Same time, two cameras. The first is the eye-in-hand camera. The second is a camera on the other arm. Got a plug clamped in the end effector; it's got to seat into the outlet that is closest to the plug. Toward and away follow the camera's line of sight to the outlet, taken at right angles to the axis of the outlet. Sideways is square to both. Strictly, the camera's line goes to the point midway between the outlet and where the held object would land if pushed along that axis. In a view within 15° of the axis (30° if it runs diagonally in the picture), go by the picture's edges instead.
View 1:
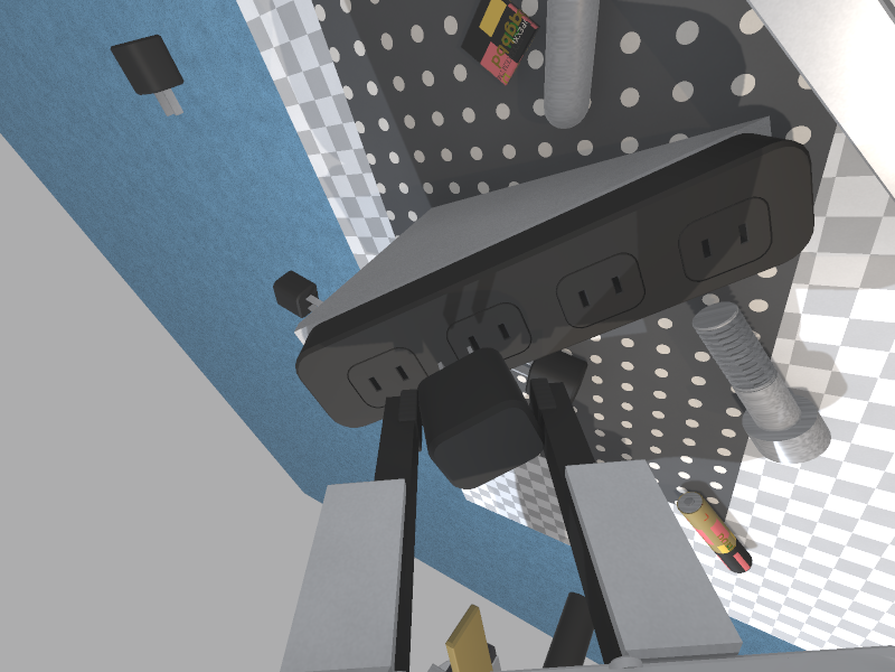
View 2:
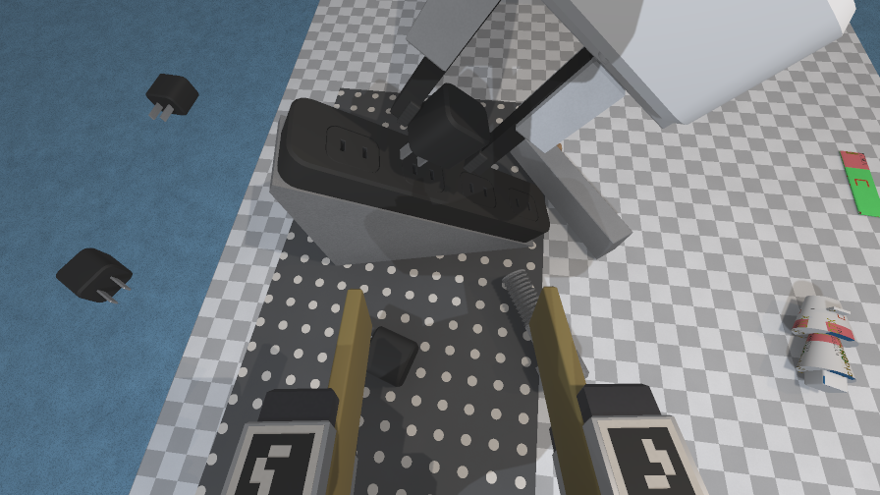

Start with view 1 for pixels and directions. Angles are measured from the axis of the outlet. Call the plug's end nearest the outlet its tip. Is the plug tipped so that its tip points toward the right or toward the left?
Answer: Its tip points toward the left.
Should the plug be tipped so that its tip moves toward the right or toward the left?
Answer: Its tip should move toward the right.
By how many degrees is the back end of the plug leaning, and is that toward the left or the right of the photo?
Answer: 8.8°, toward the right.
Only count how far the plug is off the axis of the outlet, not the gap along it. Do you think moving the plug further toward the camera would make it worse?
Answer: No
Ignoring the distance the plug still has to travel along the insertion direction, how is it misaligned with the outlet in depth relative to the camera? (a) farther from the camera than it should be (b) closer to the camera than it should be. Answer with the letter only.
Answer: a
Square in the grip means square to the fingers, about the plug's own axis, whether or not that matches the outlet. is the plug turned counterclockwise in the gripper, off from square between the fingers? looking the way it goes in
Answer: yes
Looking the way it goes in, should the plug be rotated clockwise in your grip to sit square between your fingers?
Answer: Yes
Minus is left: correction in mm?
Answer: 13.4 mm
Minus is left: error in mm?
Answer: -13.4 mm
